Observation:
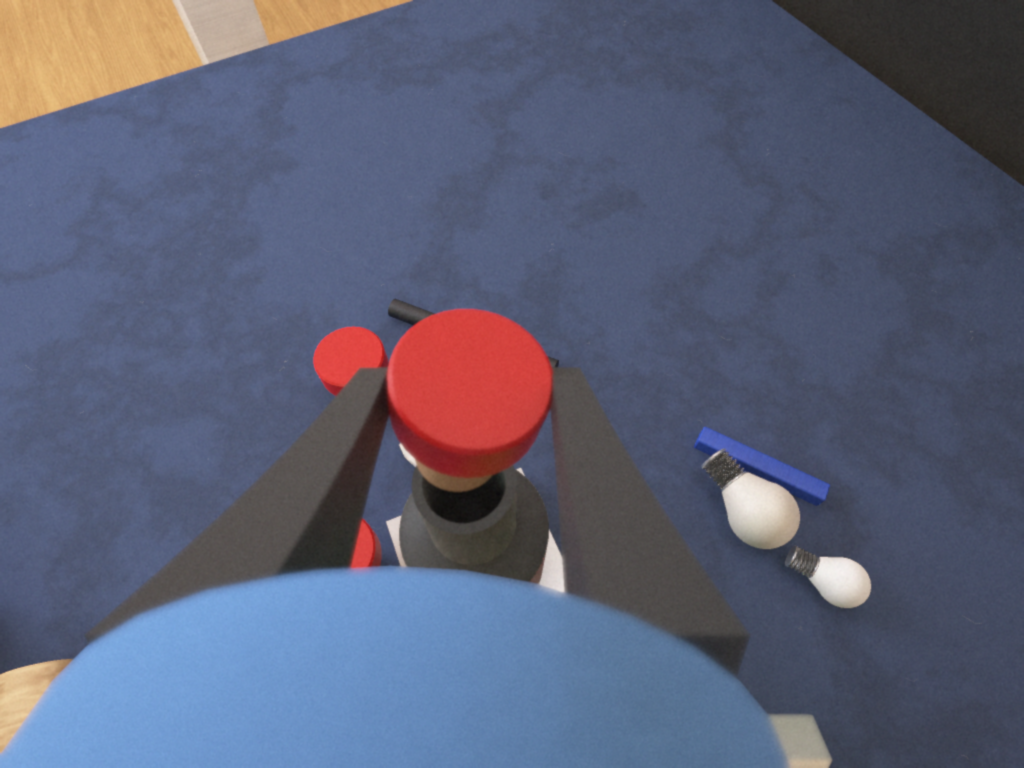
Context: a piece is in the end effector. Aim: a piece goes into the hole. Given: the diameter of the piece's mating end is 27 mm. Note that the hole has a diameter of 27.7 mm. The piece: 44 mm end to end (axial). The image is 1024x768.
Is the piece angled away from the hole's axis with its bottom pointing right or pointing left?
Left

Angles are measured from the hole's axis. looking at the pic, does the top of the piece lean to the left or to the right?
right

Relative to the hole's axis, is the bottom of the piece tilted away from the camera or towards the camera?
Away

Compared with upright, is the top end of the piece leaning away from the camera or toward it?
toward

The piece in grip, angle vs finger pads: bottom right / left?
Left

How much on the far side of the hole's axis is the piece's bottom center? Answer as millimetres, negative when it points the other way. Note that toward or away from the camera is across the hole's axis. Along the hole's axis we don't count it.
-0.1
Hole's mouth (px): (464, 482)
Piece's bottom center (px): (457, 450)
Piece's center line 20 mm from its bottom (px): (463, 420)
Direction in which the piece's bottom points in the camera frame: [-0.16, 0.46, 0.87]
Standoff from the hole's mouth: 26.9 mm
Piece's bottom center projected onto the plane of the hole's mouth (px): (464, 482)
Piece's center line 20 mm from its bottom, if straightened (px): (450, 420)
